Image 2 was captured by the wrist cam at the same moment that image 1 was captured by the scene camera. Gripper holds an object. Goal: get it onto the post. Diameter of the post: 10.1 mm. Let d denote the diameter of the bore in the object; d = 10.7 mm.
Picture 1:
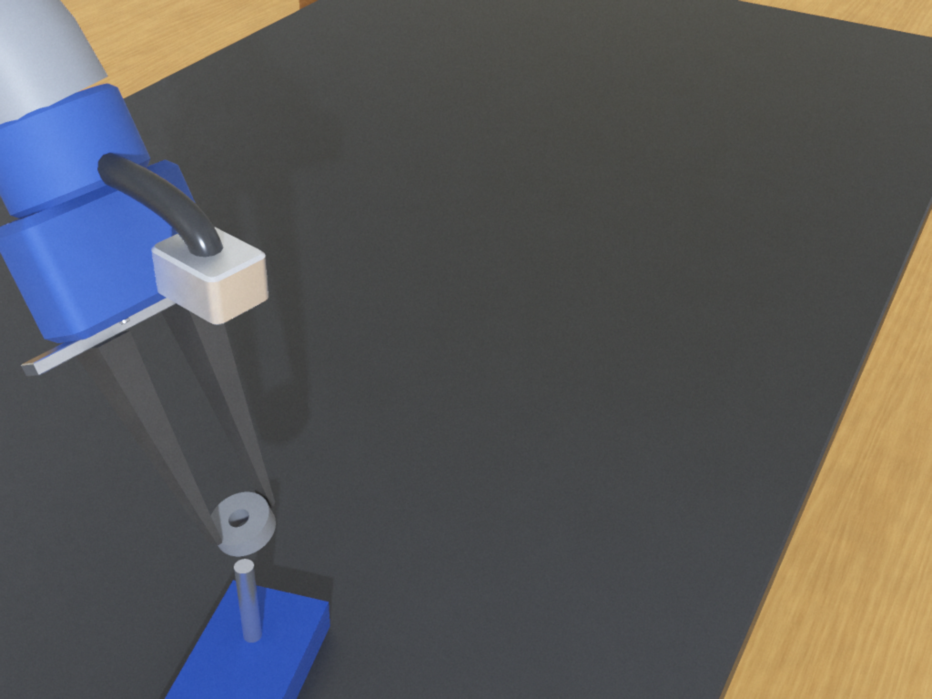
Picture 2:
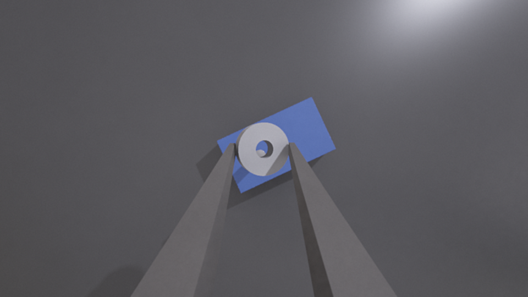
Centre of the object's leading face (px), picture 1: [246, 529]
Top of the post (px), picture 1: [243, 566]
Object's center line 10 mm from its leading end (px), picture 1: [239, 518]
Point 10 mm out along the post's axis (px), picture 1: [242, 552]
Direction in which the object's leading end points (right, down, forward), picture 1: [0.20, 0.66, 0.72]
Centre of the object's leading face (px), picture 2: [259, 148]
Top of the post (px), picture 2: [259, 156]
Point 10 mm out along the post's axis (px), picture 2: [259, 157]
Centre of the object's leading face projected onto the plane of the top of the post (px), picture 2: [260, 148]
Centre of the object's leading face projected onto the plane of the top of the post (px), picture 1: [251, 572]

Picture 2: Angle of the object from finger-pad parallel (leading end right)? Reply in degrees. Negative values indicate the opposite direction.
-17

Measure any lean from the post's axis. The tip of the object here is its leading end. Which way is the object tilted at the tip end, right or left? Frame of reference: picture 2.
Left

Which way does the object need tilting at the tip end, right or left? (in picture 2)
Right

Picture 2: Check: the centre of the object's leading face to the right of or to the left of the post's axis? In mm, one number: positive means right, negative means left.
+0.3

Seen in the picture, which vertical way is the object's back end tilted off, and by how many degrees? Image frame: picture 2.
Down, 3°

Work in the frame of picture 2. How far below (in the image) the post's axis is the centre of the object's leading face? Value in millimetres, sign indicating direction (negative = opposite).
-6.0

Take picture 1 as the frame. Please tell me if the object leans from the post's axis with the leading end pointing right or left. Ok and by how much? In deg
Right, 15°

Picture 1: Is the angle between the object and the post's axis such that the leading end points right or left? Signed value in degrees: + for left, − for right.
-15
